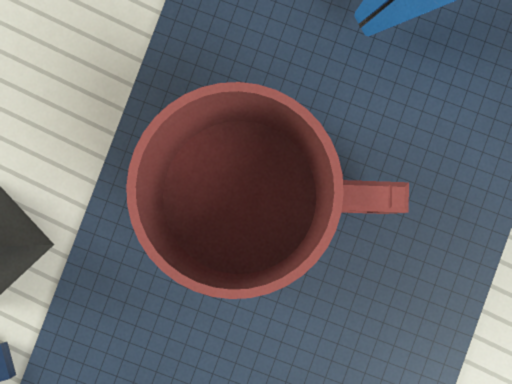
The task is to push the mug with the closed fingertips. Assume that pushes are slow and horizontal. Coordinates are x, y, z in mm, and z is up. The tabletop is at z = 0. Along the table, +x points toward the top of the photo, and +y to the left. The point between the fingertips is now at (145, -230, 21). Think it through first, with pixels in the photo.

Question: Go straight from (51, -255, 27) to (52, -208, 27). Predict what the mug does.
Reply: Center of mass: (251, 195)
Path: (421, 224) to (318, 221)
Looking along the push, its line passes 11 mm left of the center of mass.
The fingertip meets that side 72° from head-on, so it slides along it, and the force ends up near the center of mass.
Answer: It slides along with almost no turn.
